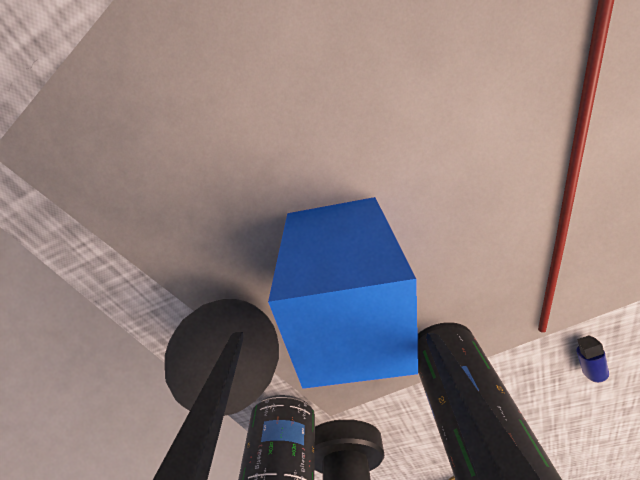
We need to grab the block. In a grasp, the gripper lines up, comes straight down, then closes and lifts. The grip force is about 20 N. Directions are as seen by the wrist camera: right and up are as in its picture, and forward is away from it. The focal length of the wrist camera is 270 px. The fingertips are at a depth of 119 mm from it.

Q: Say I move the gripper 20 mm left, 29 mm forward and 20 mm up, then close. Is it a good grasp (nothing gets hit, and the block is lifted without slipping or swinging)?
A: No.

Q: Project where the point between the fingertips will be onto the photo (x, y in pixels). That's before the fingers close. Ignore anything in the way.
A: (295, 279)

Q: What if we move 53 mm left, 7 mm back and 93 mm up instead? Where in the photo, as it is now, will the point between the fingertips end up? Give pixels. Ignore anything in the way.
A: (210, 117)

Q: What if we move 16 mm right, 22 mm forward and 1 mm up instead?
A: (363, 318)

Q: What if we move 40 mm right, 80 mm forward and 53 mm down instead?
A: (383, 369)

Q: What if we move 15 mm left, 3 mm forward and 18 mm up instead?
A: (302, 291)
